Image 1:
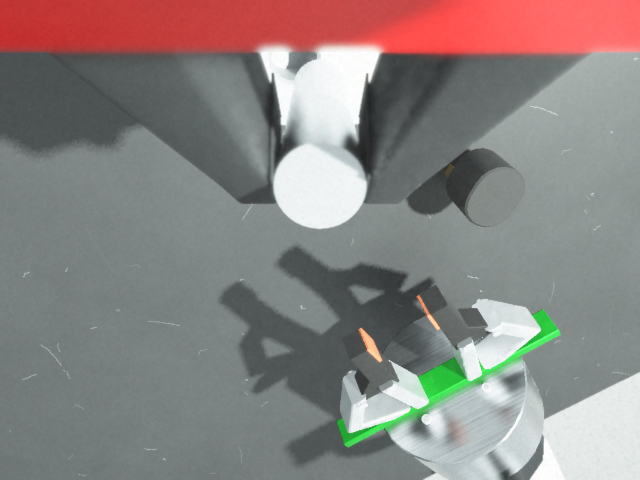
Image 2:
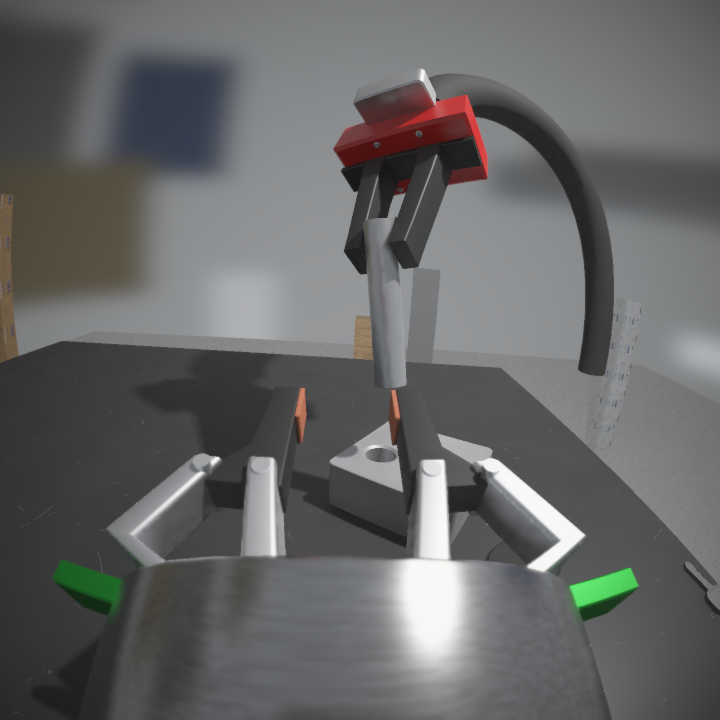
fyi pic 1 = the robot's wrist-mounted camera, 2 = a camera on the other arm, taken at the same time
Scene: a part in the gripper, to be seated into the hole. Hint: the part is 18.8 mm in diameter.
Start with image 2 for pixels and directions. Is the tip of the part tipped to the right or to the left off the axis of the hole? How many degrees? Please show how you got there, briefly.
Tip at [390, 384]
50 mm back along its center line: [385, 299]
If it were straight, that would be at [397, 299]
The difference has a component of 12.3 px to the left
At about 1.76 px/mm, that's 12.3 / 1.76 = 7.0 mm
Its rear end leans asin(7.0 / 50) = 8° that way, so its tip points to the right
=> right, 8°
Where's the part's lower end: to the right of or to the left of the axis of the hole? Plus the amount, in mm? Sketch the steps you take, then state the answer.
Tip at [390, 384], hole at [380, 453]
Gap along the axis ≈ 46.8 mm
Pushed straight in, it lands at [384, 453]
Its miss has a component of 3.6 px to the right
Scale that way ≈ 1.57 px/mm
Offset = 3.6 / 1.57 = 2.3 mm
=> right, 2.3 mm
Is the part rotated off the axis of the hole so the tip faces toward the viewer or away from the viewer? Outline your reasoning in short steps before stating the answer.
If it were straight, the part would be seen about 71° from end-on
It's seen about 79° from end-on
Its rear end leans 79 - 71 = 8° away from the viewer, so its tip points toward the viewer
=> toward
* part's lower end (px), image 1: [319, 86]
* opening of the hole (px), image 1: [294, 58]
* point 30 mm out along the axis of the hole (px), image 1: [306, 76]
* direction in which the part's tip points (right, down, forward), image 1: [0.00, -0.46, 0.89]
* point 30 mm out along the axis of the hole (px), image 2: [384, 410]
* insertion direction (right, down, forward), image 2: [-0.05, 0.96, 0.26]
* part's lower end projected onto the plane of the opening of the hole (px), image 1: [300, 56]
